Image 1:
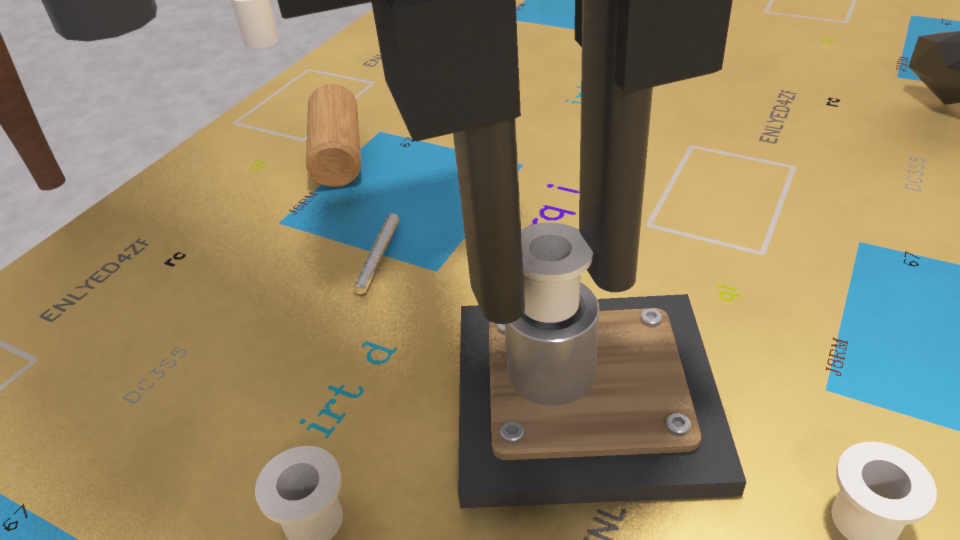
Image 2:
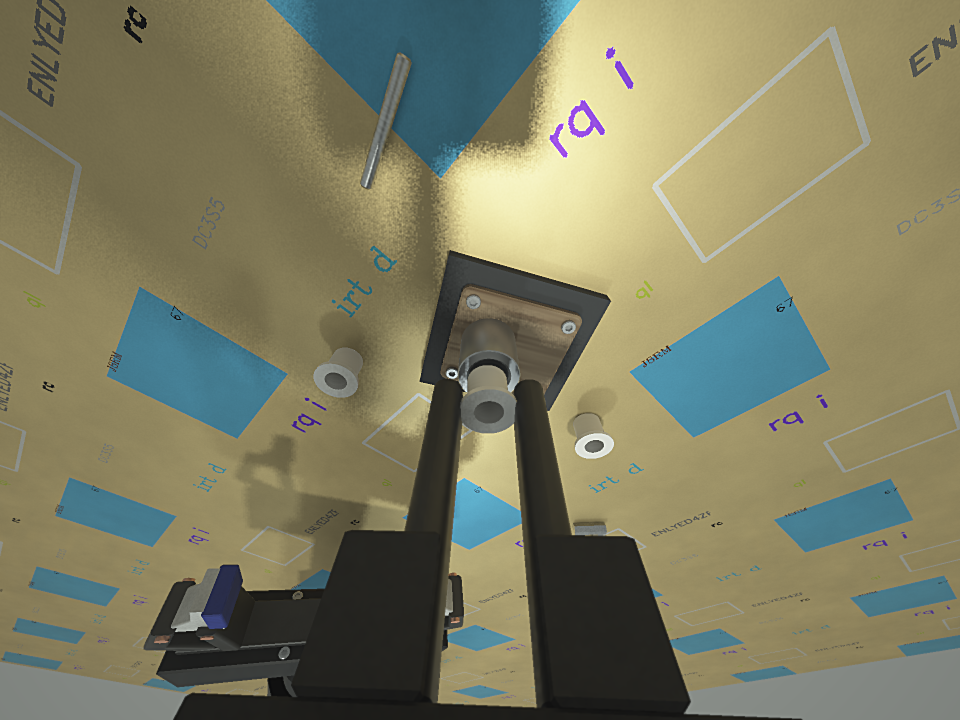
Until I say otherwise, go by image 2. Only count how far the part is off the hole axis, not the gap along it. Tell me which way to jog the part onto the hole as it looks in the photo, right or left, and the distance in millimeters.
Right, 0.7 millimeters
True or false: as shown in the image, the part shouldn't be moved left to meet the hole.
True
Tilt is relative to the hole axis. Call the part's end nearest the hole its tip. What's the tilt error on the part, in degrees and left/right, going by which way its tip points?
2° left
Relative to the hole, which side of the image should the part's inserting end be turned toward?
Right
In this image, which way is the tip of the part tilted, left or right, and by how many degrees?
Left, 2 degrees
